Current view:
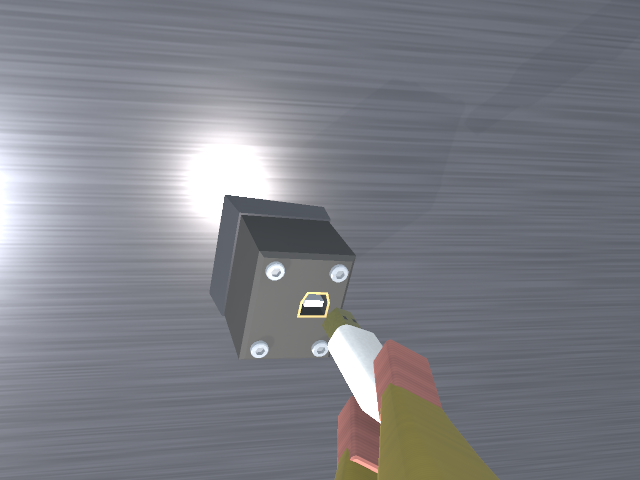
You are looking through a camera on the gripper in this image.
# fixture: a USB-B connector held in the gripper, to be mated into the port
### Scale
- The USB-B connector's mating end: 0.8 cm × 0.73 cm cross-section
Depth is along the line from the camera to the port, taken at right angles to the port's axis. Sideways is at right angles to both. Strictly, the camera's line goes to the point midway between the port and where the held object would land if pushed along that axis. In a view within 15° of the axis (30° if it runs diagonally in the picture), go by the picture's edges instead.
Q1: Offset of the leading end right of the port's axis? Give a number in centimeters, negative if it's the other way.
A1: 0.40

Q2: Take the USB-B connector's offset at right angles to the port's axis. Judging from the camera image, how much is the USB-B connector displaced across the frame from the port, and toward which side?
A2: 4.0 mm toward the right

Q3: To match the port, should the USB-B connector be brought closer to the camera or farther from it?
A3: Closer

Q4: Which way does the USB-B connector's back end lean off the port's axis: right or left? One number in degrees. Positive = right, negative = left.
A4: 0

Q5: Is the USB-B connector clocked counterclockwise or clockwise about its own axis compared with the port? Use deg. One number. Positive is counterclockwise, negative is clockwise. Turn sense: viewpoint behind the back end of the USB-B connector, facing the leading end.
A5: -18

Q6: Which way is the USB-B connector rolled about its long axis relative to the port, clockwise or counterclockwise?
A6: Clockwise

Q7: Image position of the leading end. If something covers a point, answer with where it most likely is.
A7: (337, 318)

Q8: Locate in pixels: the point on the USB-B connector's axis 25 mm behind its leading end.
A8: (368, 368)

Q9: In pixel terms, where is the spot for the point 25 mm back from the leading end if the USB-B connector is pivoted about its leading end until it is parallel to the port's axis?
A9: (368, 368)

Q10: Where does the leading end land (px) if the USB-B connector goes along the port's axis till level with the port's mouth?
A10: (328, 304)

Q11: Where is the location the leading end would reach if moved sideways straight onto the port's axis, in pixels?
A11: (323, 319)
